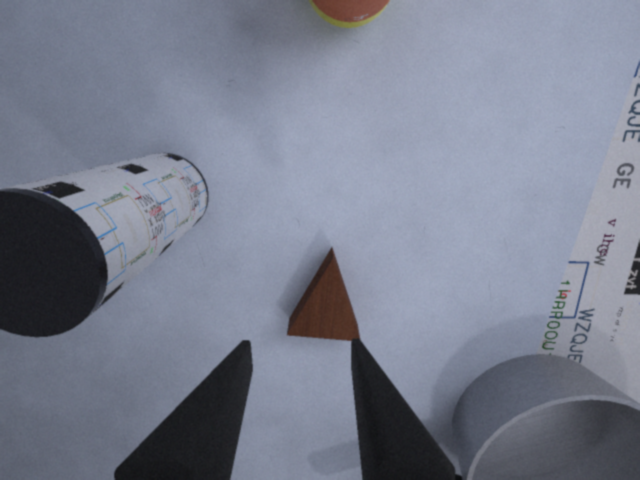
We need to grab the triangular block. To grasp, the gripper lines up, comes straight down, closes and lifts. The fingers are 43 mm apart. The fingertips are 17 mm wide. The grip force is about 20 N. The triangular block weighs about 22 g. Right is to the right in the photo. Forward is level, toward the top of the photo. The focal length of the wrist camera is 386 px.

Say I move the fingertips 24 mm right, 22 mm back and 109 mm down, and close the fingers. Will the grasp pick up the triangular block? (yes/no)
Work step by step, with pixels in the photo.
Open fingertips: (312, 292) and (372, 291)
Their height above the table: 2 mm
Way in: a finger hits the triangular block at (311, 297).
Answer: no

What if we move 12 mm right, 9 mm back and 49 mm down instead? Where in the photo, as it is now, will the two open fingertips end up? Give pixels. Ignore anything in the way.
(288, 317) and (364, 316)

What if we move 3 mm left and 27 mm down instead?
(254, 323) and (340, 322)

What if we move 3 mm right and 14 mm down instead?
(262, 337) and (354, 336)

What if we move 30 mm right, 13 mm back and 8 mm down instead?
(321, 369) and (413, 367)

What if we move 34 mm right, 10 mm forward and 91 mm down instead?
(326, 258) and (392, 257)

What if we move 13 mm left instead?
(221, 355) and (320, 353)

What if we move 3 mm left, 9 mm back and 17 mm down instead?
(252, 349) and (341, 348)

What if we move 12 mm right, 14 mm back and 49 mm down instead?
(289, 325) and (365, 324)
